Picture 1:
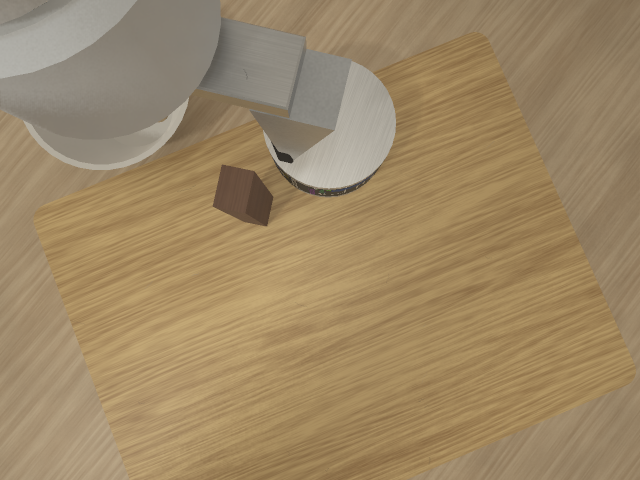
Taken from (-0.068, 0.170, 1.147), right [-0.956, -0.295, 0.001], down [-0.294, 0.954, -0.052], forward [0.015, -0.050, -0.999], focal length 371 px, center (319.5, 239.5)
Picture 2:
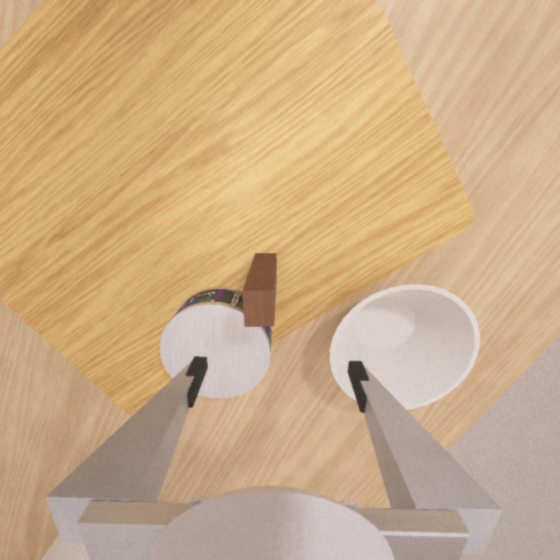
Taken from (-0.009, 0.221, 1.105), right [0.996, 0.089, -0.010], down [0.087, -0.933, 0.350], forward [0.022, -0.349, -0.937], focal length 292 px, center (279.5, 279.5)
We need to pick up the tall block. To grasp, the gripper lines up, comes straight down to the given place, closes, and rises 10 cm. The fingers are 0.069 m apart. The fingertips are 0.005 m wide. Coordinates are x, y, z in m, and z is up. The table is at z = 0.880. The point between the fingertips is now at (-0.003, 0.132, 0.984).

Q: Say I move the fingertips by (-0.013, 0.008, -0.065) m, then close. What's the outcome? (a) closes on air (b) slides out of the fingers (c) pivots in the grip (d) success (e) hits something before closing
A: d

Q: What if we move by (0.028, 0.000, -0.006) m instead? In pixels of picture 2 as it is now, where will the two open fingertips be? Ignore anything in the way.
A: (265, 359) and (398, 363)

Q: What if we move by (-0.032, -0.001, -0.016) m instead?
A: (156, 340) and (283, 344)

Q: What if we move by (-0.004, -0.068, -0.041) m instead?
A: (216, 407) and (313, 410)

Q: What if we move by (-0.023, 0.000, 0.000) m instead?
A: (161, 358) and (301, 362)

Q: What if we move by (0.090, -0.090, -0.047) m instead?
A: (340, 433) and (431, 436)

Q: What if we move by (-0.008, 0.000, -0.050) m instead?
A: (214, 314) and (320, 317)

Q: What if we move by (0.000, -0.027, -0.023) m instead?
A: (217, 376) and (332, 379)
